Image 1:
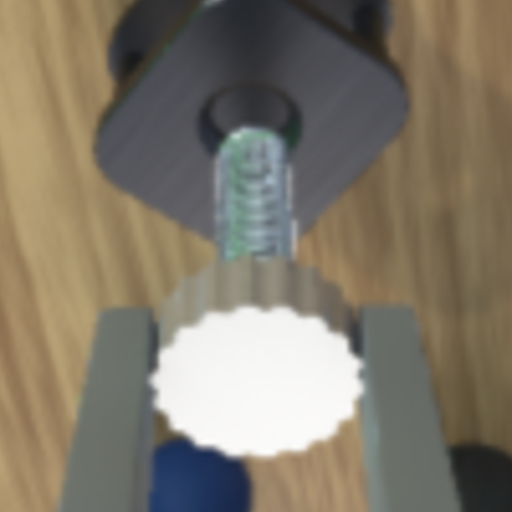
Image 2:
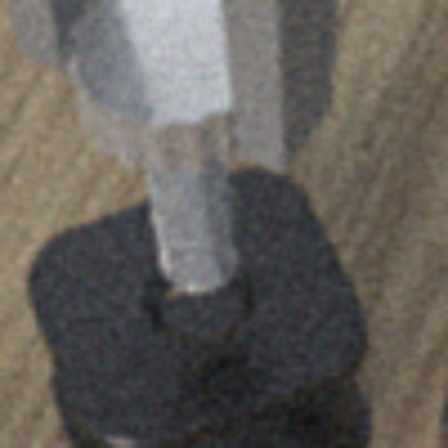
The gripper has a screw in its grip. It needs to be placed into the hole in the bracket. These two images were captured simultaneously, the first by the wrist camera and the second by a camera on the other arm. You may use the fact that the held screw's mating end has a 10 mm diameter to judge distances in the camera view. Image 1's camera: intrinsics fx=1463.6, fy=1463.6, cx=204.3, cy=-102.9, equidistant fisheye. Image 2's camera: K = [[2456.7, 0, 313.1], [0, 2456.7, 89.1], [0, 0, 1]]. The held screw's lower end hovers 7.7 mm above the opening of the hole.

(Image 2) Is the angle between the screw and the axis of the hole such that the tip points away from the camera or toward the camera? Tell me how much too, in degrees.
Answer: 0.0°
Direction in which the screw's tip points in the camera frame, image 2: [0.04, 0.61, 0.79]
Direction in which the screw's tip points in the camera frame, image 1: [0.02, -0.42, 0.91]
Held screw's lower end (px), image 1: [254, 155]
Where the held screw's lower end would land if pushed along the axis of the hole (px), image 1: [254, 124]
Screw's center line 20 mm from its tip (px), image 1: [255, 245]
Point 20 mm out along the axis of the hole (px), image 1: [250, 210]
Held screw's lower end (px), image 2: [200, 262]
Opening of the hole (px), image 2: [199, 294]
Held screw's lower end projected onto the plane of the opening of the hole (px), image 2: [204, 294]
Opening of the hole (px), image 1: [250, 126]
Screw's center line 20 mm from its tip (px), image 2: [188, 173]

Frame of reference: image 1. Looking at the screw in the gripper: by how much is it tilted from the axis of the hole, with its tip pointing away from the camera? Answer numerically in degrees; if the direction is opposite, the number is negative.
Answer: 0.0

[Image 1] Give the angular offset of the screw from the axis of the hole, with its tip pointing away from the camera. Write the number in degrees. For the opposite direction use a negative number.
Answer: 0.0
